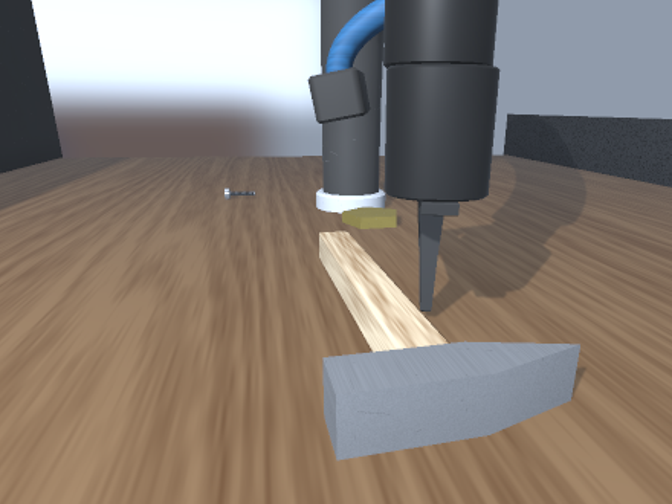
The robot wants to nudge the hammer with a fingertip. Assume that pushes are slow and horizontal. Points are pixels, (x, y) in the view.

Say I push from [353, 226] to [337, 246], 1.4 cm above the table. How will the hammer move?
It slides along with almost no turn.
